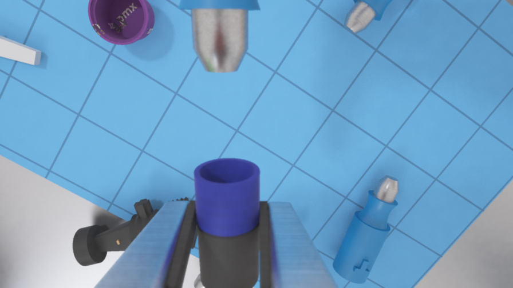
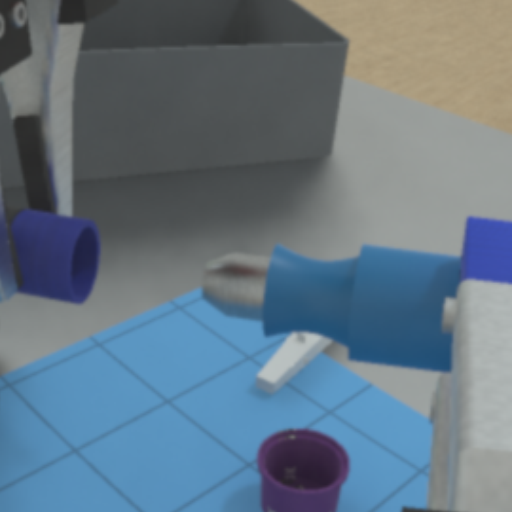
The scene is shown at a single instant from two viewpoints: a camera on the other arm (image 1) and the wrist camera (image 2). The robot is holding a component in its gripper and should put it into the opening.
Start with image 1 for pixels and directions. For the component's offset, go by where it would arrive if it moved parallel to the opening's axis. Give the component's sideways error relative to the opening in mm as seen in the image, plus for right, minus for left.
-0.7 mm

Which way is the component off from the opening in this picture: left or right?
left

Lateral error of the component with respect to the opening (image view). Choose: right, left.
Left
